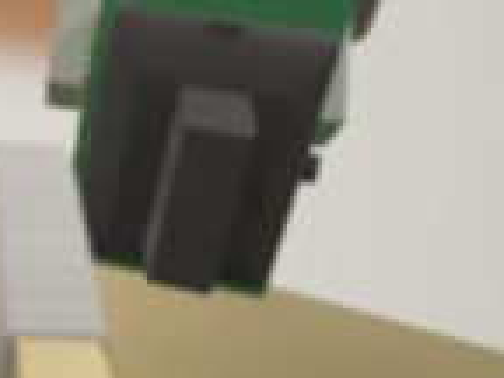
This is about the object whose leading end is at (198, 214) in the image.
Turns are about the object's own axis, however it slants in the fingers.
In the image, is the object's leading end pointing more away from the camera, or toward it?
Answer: toward

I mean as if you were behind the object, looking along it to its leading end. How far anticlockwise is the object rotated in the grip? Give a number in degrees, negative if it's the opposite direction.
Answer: 1.4

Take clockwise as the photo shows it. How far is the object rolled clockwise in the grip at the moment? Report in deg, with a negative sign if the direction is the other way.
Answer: 1.4
